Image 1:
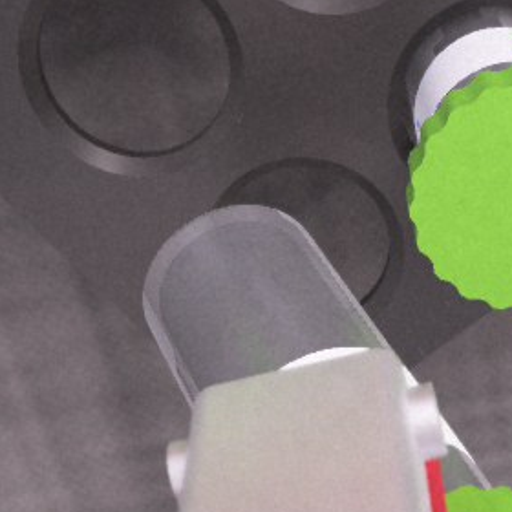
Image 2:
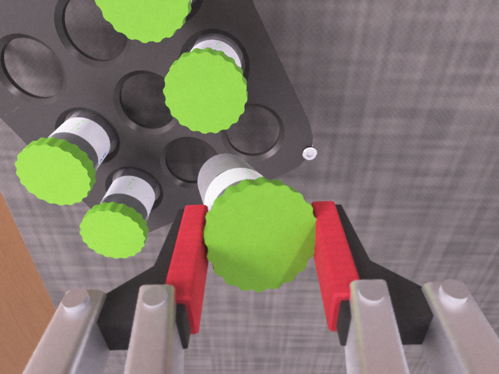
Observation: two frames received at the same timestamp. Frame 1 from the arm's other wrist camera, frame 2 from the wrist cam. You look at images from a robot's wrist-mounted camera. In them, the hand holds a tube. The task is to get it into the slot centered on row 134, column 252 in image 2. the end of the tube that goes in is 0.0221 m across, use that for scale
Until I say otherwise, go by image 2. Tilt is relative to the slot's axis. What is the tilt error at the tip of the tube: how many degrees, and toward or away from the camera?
20.2° away from the camera

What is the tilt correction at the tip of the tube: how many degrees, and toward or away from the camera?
20.2° toward the camera

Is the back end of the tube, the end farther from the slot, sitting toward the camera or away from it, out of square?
Toward the camera

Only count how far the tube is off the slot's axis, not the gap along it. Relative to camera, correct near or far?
Near

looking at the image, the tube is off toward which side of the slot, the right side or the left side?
the left side

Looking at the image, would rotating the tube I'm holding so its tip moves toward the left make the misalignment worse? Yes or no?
Yes

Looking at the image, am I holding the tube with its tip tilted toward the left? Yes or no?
Yes
